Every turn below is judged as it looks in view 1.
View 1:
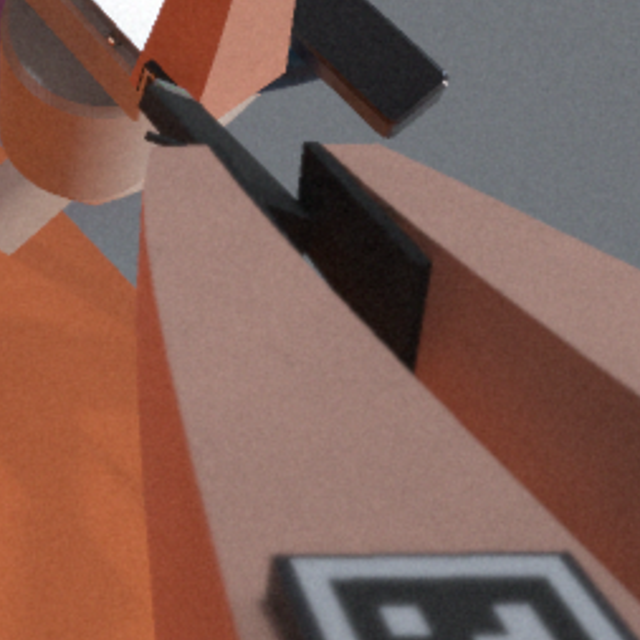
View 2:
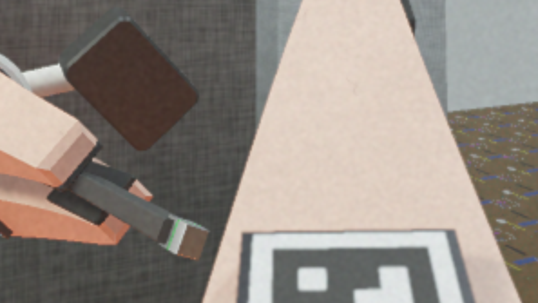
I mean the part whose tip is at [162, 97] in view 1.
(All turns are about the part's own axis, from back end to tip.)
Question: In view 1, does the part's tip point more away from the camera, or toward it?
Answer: away
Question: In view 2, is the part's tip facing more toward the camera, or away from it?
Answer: toward
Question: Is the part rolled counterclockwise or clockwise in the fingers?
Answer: clockwise
